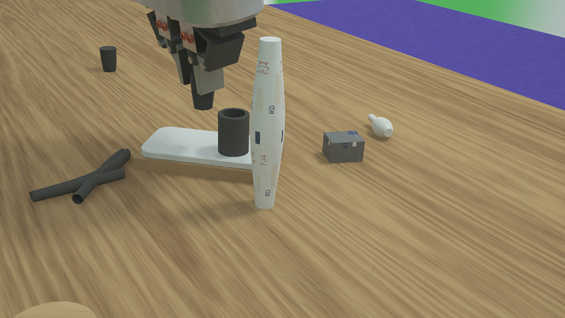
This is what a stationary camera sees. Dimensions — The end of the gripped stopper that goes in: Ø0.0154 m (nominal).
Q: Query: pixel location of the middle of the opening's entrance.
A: (233, 113)
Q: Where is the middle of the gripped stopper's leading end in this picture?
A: (203, 107)
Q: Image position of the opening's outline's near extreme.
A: (234, 117)
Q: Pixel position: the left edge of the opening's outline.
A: (222, 113)
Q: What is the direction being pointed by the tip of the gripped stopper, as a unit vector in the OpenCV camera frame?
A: [-0.04, 0.90, 0.43]
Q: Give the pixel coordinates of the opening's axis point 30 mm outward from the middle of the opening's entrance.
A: (234, 69)
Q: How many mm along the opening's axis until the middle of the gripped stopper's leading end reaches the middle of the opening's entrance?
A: 2.0 mm
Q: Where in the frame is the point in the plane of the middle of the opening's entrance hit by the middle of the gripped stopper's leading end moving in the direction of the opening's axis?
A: (203, 109)
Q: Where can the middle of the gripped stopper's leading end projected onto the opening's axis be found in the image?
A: (233, 110)
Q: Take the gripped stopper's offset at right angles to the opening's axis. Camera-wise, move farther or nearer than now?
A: Nearer
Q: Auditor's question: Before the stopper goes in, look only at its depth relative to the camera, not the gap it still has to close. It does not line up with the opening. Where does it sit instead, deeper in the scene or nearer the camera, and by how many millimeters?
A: Deeper in the scene, 5.8 mm
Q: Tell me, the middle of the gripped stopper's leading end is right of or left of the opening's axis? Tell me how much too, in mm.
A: 20.3 mm left
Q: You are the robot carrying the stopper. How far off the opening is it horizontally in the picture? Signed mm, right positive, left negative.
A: -20.3 mm
